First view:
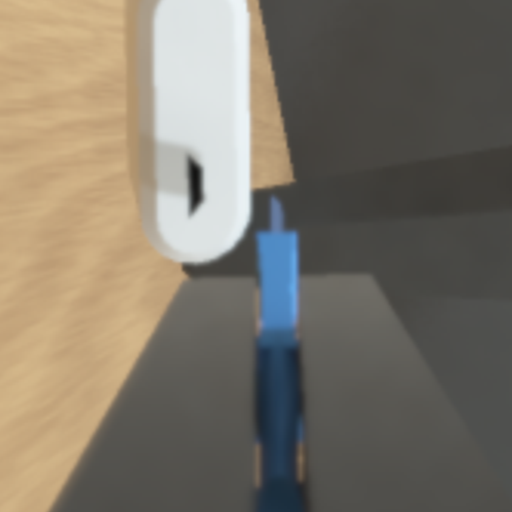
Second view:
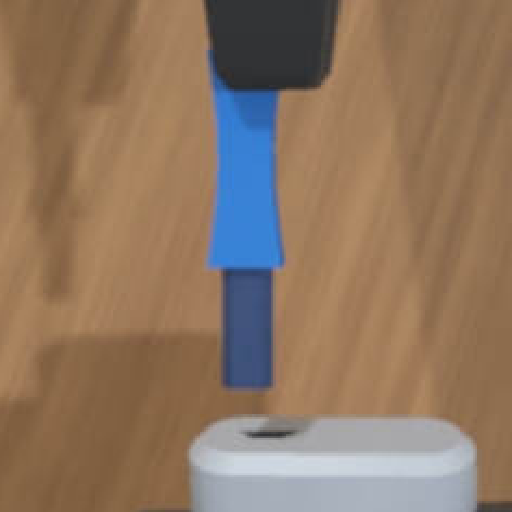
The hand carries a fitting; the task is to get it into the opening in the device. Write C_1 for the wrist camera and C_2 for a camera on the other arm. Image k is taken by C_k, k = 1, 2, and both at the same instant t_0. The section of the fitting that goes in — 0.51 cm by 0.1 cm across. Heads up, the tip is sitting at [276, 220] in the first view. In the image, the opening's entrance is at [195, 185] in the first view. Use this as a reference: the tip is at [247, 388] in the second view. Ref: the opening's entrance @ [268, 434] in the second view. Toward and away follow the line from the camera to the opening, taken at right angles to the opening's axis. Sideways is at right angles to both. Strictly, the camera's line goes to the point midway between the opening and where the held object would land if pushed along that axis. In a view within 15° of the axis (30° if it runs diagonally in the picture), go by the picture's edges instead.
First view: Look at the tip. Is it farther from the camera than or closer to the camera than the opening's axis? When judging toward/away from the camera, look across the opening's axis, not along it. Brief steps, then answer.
The first view: tip at [276, 220], opening at [195, 185]
The second view: tip at [247, 388], opening at [268, 434]
Let g be the gap along the axis, d the offset away from the first view's camera, and s the offset to the right in the first view
s ≈ 5.8 mm
In the first view it looks 5.7 mm out along the axis: 0.37 g + 0.93 d - 0.04 s = 5.7
In the second view it looks 4.4 mm out along the axis: 0.89 g - 0.1 d - 0.44 s = 4.4
Solving: g = 8.2 mm, d = 3.1 mm
=> farther
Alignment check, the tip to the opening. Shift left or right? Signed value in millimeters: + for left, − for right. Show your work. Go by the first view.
Tip at [276, 220], opening at [195, 185]
Gap along the axis ≈ 8.2 mm
Pushed straight in, it lands at [261, 189]
Its miss has a component of 59.9 px right
Scale that way ≈ 10.27 px/mm
Offset = 59.9 / 10.27 = 5.8 mm
=> 5.8
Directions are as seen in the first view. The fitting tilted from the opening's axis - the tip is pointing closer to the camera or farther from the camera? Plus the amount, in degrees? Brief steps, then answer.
Tip at [276, 220]
30 mm back along its center line: [278, 372]
If it were straight, that would be at [345, 370]
The difference has a component of 24.8 px closer to the camera
At about 12.47 px/mm, that's 24.8 / 12.47 = 2.0 mm
Its back end leans asin(2.0 / 30) = 4° that way, so its tip points farther from the camera
=> farther, 4 deg
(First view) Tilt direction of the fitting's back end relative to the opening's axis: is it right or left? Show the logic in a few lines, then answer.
Tip at [276, 220]
30 mm back along its center line: [278, 372]
If it were straight, that would be at [345, 370]
The difference has a component of 62.9 px left
At about 13.33 px/mm, that's 62.9 / 13.33 = 4.7 mm
Its back end leans asin(4.7 / 30) = 9° that way, so its tip points right
=> left
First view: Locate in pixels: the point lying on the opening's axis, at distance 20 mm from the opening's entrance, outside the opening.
[225, 269]
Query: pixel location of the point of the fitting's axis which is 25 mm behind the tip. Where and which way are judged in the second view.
[246, 134]
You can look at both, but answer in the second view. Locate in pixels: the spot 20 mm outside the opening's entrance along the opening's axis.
[261, 251]
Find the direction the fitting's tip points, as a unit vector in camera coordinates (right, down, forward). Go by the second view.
[0.01, 1.00, -0.03]
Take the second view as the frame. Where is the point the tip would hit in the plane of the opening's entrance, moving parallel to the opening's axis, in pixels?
[250, 466]
